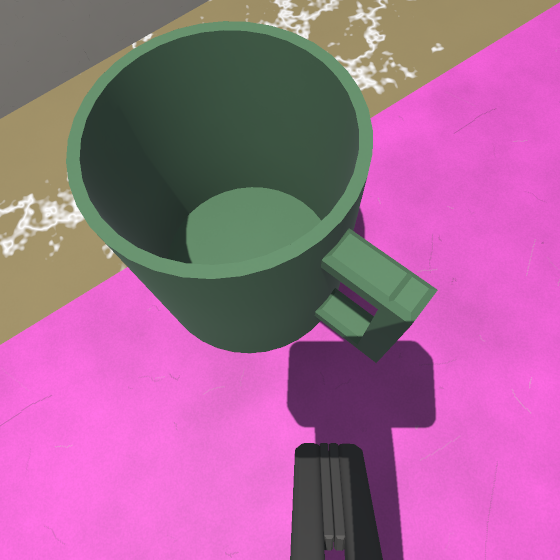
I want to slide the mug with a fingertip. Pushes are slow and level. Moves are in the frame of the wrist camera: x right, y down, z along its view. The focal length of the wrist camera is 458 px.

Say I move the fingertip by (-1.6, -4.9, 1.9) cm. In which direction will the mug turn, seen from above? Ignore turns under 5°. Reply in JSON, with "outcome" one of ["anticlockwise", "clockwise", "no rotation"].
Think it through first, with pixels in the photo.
The push goes from (328, 449) to (266, 256).
In the photo, it goes mostly up.
The center of mass is at (253, 234). Projected to the push's height, it's at (246, 196).
The push's line passes through the center of mass.
Pushing up, through the center of mass, slides it with almost no turn.
Answer: {"outcome": "no rotation"}

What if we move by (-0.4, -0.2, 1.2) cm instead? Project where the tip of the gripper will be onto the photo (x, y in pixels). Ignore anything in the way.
(310, 425)

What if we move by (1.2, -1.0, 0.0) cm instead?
(374, 410)

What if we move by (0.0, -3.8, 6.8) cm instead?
(310, 290)

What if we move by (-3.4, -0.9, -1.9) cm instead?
(175, 441)
